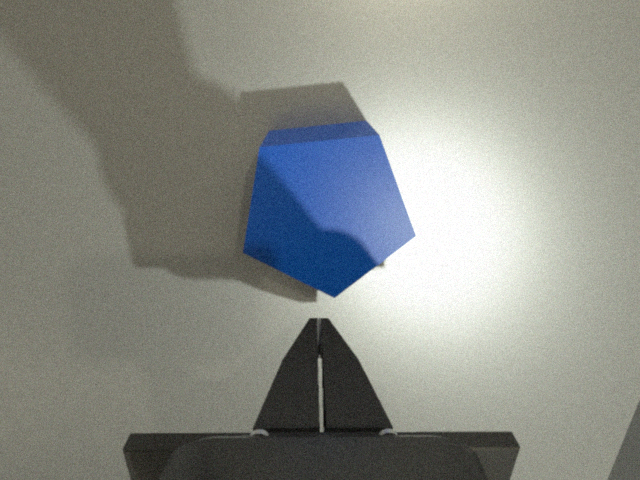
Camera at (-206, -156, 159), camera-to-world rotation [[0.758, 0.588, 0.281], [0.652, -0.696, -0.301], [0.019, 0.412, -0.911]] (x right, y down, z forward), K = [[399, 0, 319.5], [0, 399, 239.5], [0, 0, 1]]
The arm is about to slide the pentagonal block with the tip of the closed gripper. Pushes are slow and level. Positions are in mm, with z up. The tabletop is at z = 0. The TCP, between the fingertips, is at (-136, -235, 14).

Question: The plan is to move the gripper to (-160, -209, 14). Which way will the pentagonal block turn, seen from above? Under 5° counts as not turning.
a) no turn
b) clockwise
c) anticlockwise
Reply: a

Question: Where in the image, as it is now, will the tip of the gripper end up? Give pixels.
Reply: (314, 251)
